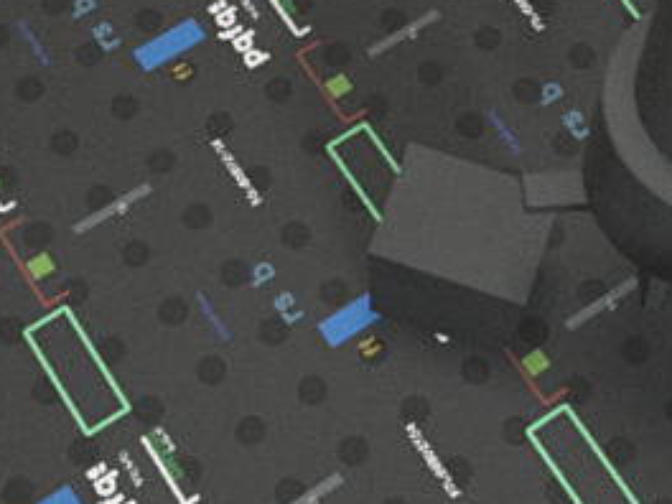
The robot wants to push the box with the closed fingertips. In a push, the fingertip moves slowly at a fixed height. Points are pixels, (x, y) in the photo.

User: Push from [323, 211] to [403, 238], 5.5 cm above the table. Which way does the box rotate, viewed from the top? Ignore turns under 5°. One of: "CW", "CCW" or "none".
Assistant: none
